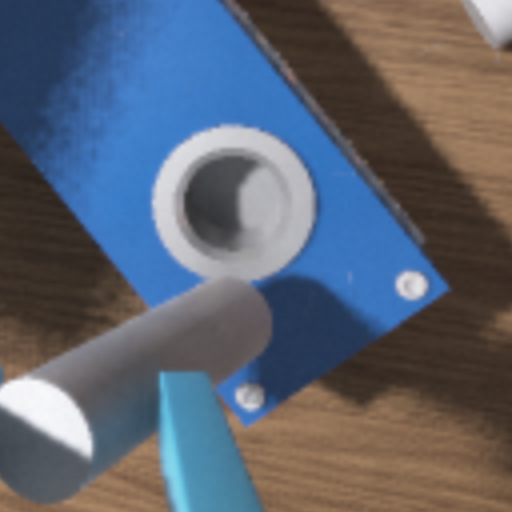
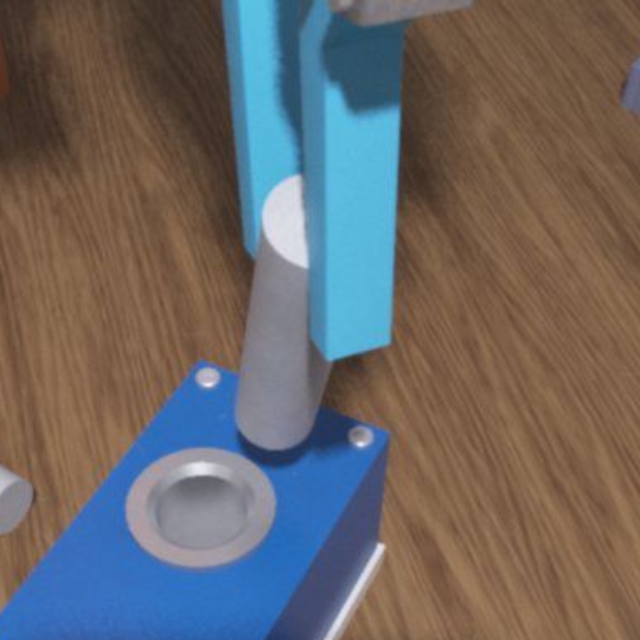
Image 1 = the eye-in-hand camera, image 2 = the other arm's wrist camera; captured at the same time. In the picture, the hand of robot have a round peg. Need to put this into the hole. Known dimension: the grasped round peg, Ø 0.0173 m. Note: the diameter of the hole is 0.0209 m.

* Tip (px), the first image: (229, 320)
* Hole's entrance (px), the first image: (232, 205)
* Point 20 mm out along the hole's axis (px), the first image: (229, 224)
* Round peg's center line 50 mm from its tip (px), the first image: (112, 393)
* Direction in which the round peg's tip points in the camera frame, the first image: [0.50, -0.11, 0.86]
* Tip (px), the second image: (274, 412)
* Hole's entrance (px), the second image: (201, 505)
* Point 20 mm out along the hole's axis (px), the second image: (195, 447)
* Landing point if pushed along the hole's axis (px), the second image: (275, 478)
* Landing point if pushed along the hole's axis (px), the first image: (232, 289)
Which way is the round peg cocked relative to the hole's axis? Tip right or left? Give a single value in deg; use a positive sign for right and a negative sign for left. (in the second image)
-4.5
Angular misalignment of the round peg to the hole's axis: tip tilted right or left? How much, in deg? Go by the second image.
Left, 4.5°
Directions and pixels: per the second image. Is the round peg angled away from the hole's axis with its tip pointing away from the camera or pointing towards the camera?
Away
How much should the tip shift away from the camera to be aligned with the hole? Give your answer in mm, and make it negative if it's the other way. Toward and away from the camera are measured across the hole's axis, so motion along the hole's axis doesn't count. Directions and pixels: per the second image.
-6.6
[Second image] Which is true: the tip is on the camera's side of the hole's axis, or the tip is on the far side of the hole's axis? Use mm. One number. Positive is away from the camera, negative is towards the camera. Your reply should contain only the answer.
+6.6
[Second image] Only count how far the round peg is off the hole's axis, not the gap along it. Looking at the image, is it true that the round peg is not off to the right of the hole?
No
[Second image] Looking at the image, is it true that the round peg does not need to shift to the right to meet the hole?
Yes
